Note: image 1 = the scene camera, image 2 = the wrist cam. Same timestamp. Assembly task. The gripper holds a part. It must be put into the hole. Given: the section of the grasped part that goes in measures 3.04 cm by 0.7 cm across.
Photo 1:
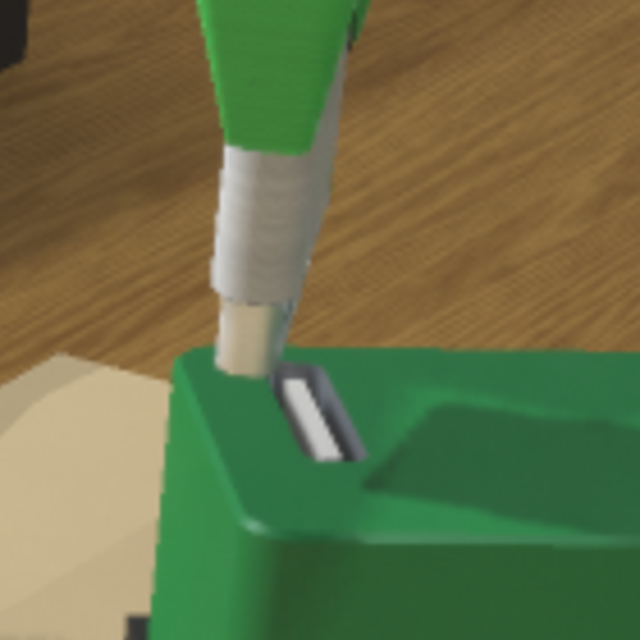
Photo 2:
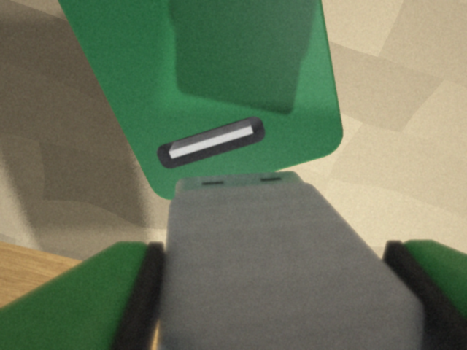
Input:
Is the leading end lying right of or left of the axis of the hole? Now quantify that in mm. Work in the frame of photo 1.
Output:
7.0 mm left
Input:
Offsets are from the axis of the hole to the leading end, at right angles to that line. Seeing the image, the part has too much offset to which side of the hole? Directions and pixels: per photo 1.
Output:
The left
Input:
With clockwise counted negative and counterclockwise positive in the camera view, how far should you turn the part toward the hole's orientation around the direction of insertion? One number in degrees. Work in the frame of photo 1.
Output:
+17.9°
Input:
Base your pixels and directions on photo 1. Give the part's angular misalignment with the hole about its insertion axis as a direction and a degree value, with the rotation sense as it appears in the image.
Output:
clockwise 17.9 deg
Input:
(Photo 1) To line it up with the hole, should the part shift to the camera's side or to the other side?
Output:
the other side
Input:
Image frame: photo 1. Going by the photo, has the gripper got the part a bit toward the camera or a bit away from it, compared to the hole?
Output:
A bit toward the camera, 7.0 mm.
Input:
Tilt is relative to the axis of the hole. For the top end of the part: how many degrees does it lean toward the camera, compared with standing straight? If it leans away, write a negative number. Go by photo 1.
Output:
+8.1°
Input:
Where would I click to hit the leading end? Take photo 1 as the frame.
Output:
(263, 314)
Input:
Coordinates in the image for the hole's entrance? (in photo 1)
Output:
(313, 410)
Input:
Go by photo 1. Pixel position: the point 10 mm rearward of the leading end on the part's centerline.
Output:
(271, 237)
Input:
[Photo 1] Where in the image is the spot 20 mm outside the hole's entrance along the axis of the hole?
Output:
(330, 250)
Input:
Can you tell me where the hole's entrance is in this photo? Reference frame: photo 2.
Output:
(210, 143)
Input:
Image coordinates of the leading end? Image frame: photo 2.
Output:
(238, 186)
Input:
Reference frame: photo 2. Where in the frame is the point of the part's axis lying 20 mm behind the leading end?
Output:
(257, 233)
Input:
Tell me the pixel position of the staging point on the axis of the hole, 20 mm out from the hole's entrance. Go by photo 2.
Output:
(205, 173)
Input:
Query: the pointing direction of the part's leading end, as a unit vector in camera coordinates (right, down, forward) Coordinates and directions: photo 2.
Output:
[-0.15, -0.40, 0.90]
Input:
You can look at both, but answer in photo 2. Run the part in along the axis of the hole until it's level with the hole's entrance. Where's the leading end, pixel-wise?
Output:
(237, 164)
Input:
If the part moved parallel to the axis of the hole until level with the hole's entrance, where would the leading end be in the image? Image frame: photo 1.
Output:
(251, 426)
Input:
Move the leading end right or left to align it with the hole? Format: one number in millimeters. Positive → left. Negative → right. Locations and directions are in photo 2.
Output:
7.9
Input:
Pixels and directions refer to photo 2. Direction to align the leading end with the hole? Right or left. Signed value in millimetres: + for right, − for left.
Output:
-7.9
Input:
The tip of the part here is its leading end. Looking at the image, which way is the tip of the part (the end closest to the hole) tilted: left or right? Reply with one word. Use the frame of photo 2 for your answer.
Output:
left
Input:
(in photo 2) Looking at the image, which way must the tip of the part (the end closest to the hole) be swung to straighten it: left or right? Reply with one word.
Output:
right
